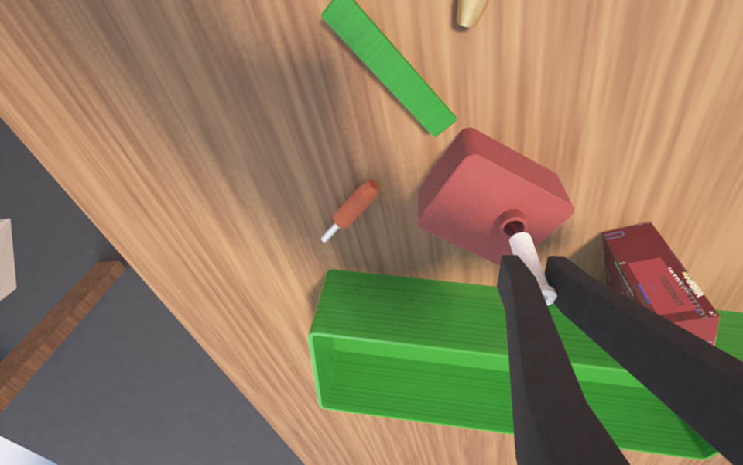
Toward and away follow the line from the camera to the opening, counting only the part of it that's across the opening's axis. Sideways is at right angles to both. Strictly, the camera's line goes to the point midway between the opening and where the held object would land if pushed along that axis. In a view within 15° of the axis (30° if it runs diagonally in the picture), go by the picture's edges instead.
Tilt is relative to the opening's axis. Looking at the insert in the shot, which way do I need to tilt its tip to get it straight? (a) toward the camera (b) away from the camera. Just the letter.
b
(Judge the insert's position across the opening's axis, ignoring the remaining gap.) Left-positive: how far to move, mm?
1.0 mm
